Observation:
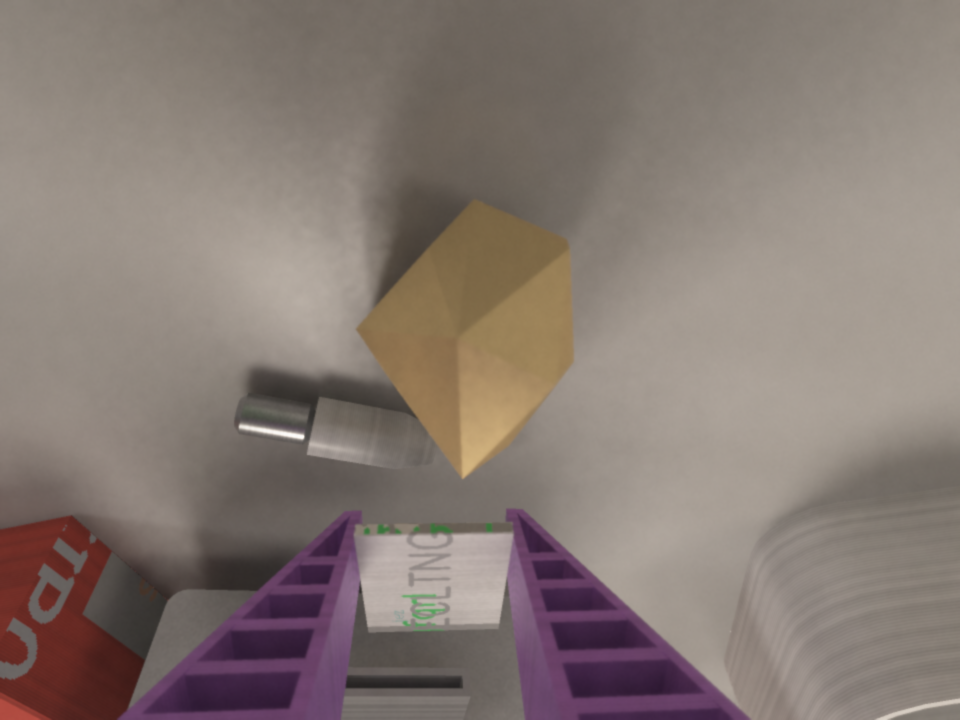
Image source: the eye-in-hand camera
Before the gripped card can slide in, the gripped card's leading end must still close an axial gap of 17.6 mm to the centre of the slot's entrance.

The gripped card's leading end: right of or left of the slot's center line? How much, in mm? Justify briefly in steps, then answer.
Leading end at [434, 625], slot at [402, 681]
Gap along the axis ≈ 17.6 mm
Pushed straight in, it lands at [425, 667]
Its miss has a component of 20.9 px right
Scale that way ≈ 4.92 px/mm
Offset = 20.9 / 4.92 = 4.2 mm
Final answer: right, 4.2 mm
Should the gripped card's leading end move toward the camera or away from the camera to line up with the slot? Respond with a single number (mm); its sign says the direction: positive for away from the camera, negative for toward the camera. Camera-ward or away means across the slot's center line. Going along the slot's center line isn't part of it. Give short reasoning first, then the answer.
Leading end at [434, 625], slot at [402, 681]
Gap along the axis ≈ 17.6 mm
Pushed straight in, it lands at [425, 667]
Its miss has a component of 18.0 px away from the camera
Scale that way ≈ 5.15 px/mm
Offset = 18.0 / 5.15 = 3.5 mm
Final answer: -3.5
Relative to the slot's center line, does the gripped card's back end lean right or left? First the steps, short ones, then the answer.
Leading end at [434, 625]
30 mm back along its center line: [434, 535]
If it were straight, that would be at [452, 531]
The difference has a component of 16.7 px left
At about 6.46 px/mm, that's 16.7 / 6.46 = 2.6 mm
Its back end leans asin(2.6 / 30) = 5° that way, so its leading end points right
Final answer: left
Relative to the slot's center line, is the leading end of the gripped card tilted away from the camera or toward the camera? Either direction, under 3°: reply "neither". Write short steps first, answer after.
If it were straight, the gripped card would be seen about 27° from end-on
It's seen about 25° from end-on
Its back end leans 27 - 25 = 2° toward the camera, so its leading end points away from the camera
Final answer: neither
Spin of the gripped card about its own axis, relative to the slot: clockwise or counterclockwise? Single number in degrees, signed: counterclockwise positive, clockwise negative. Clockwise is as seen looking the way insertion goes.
0
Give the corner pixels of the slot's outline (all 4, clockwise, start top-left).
[341, 674], [462, 675], [463, 688], [339, 688]
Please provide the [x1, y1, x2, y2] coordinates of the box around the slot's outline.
[339, 674, 463, 688]
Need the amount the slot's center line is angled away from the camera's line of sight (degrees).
22°
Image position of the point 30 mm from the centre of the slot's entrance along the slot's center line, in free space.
[413, 605]
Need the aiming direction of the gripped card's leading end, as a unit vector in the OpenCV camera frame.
[-0.05, 0.75, 0.66]
